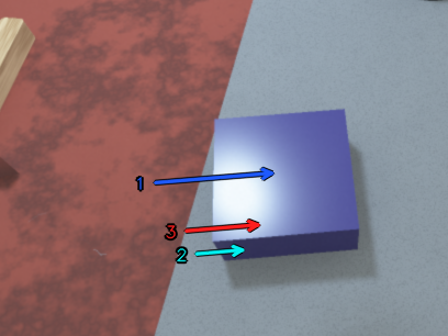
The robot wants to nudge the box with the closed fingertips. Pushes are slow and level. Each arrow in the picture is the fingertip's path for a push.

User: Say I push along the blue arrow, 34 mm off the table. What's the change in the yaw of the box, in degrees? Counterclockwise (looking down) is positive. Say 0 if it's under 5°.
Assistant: 0
